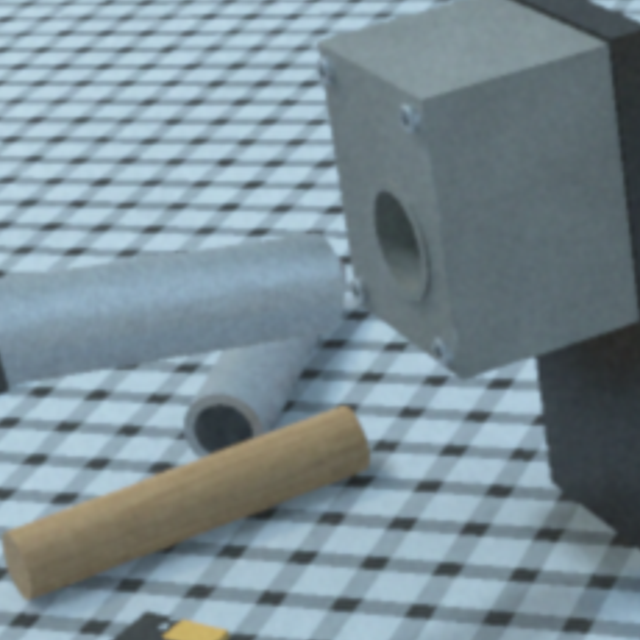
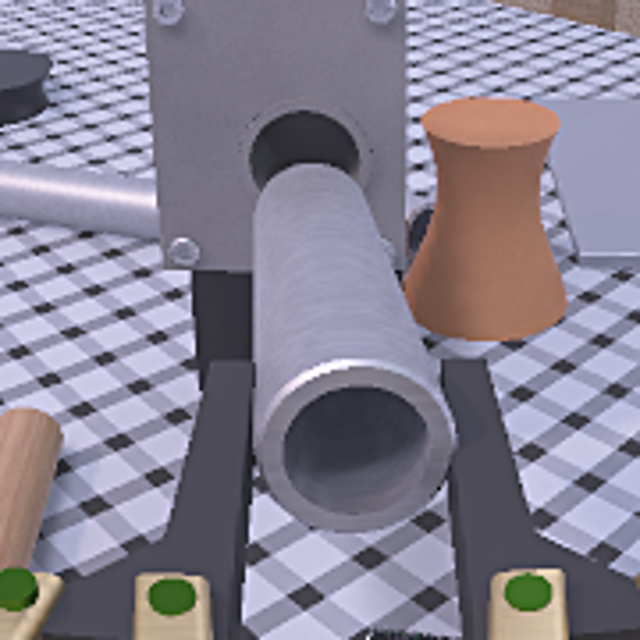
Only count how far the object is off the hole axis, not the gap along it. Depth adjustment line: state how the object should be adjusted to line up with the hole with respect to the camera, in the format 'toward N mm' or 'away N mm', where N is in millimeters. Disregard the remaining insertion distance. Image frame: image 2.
toward 2.7 mm

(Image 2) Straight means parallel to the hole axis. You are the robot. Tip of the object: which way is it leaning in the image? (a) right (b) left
b

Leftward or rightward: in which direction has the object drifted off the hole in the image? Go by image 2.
Rightward

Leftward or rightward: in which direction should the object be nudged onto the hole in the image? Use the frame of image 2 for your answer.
Leftward

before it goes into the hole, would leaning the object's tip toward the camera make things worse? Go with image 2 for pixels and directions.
no

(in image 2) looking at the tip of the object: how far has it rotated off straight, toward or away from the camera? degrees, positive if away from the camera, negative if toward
+11.4°
